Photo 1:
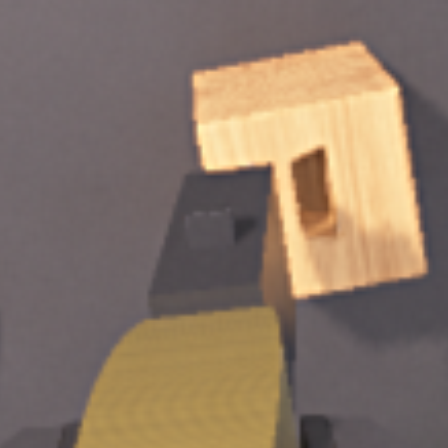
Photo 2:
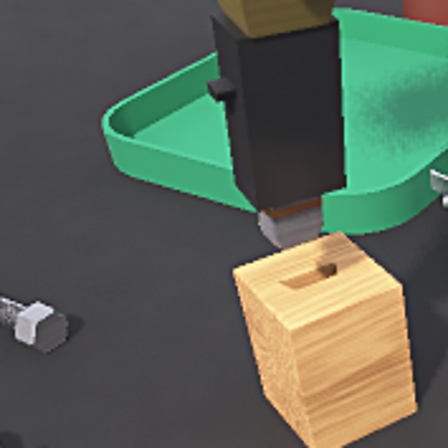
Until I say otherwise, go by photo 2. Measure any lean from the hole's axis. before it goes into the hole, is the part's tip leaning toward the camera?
no
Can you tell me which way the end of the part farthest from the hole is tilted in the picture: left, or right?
Right
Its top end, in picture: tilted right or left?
right
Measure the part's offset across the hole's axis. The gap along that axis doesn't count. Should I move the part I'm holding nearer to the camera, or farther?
I should move it farther.
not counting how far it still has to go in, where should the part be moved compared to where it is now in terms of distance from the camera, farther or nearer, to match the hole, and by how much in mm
farther, 12.3 mm
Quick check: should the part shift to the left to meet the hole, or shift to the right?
It should shift to the right.
